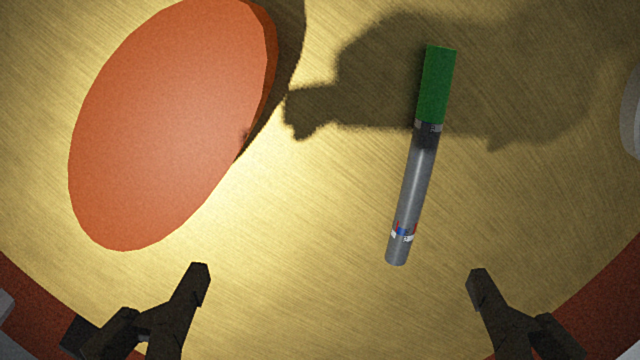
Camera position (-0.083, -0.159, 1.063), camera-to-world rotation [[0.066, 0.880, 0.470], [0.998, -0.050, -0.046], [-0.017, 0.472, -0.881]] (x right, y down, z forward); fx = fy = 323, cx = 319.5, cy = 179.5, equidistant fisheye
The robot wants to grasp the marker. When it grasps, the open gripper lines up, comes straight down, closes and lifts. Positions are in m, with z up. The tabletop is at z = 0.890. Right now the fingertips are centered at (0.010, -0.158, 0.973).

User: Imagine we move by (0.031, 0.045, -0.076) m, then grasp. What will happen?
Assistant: It's held firmly, and lifts cleanly.

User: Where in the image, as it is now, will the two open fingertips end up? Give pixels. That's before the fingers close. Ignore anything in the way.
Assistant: (324, 222) and (480, 224)

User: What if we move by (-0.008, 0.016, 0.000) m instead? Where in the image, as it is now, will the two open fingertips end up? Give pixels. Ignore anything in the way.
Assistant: (241, 256) and (504, 257)

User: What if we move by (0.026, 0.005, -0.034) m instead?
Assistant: (248, 262) and (446, 266)

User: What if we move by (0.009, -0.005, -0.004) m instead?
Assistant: (207, 278) and (451, 284)

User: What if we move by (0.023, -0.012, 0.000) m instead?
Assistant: (199, 305) and (432, 313)

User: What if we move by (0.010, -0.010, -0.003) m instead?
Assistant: (198, 282) and (440, 289)

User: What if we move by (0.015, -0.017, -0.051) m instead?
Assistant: (213, 228) and (404, 235)
